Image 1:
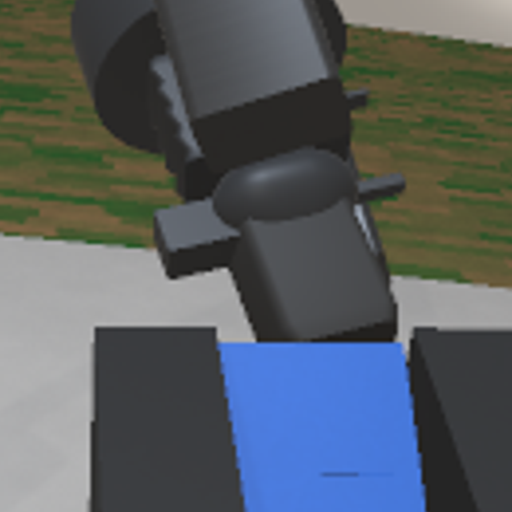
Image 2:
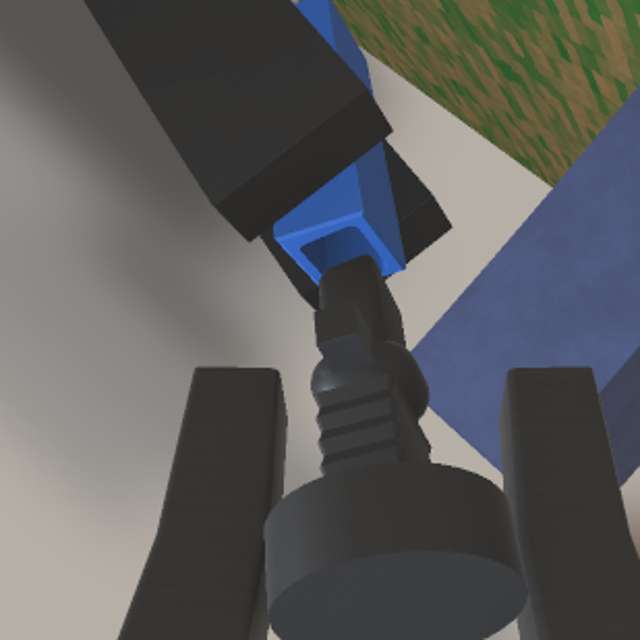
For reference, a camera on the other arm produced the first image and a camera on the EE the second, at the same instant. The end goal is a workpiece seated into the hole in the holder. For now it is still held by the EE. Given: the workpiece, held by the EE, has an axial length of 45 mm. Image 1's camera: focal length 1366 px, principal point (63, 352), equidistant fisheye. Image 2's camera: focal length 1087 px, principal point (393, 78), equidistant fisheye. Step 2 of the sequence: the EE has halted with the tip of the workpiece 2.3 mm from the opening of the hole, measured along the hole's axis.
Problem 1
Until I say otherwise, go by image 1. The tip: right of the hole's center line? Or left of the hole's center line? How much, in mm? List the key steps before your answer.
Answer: Tip at (342, 350), hole at (297, 373)
Gap along the axis ≈ 2.3 mm
Pushed straight in, it lands at (345, 373)
Its miss has a component of 47.8 px right
Scale that way ≈ 11.43 px/mm
Offset = 47.8 / 11.43 = 4.2 mm
=> 4.2 mm right
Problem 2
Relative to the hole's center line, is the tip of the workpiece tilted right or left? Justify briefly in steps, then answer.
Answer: Tip at (342, 350)
20 mm back along its center line: (270, 179)
If it were straight, that would be at (319, 171)
The difference has a component of 49.5 px left
At about 10.38 px/mm, that's 49.5 / 10.38 = 4.8 mm
Its tail end leans asin(4.8 / 20) = 14° that way, so its tip points right
=> Right
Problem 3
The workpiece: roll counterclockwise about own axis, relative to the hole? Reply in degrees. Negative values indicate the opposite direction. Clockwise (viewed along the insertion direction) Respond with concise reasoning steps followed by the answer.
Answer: Across its tip, its midline runs from (285, 364) to (397, 336)
Matched to the hole, that would run from (286, 362) to (397, 338)
So it's rolled about 4° clockwise
=> -4
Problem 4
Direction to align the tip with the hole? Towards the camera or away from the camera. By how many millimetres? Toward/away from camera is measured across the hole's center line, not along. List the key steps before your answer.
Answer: Image 1: tip at (342, 350), hole at (297, 373)
Image 2: tip at (358, 286), hole at (343, 256)
Let g be the gap along the axis, d the offset away from image 1's camera, and s the offset to the right in image 1
s ≈ 4.2 mm
In image 1 it looks 1.6 mm out along the axis: 0.87 g - 0.49 d + 0.01 s = 1.6
In image 2 it looks 1.2 mm across the axis (right is positive): 1.0 d + 0.06 s = 1.2
Solving: g = 2.3 mm, d = 0.9 mm
=> 0.9 mm towards
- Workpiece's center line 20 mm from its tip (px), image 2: (374, 417)
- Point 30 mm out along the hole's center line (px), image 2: (381, 487)
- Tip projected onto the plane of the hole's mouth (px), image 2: (355, 271)
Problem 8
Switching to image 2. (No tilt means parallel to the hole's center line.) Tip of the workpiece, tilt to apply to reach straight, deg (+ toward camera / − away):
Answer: 14°
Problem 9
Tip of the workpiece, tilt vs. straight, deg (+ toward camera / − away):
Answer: -14°
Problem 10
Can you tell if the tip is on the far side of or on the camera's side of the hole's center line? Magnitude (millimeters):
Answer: 4.1 mm to the far side
